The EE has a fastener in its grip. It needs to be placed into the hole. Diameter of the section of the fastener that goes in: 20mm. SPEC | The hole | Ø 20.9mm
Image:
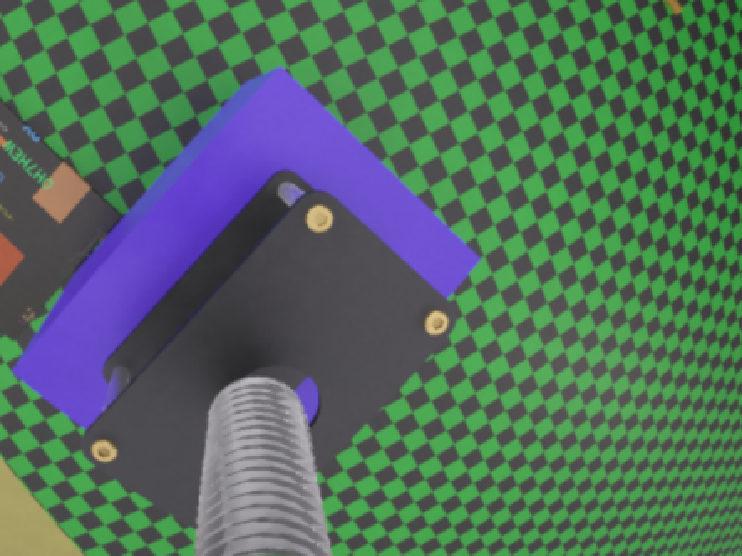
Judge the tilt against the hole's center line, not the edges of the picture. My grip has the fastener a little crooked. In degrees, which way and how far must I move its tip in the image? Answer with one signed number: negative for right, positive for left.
6°

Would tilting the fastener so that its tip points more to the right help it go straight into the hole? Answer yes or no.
no

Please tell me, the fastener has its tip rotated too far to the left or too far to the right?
Too far to the right.

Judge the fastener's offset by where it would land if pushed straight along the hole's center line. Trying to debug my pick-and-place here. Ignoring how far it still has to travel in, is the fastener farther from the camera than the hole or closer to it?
Closer

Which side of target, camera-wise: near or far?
Near.

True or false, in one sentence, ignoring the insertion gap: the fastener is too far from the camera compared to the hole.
False, it is not too far from the camera.

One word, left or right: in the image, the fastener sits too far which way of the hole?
left

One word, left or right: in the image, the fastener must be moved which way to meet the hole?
right
